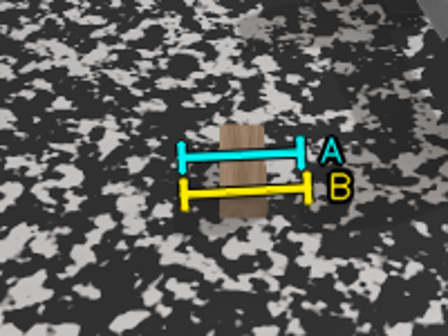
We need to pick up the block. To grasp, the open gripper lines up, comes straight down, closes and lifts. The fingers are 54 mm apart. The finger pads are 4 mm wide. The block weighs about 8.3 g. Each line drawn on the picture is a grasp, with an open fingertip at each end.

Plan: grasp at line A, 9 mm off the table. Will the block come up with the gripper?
Yes
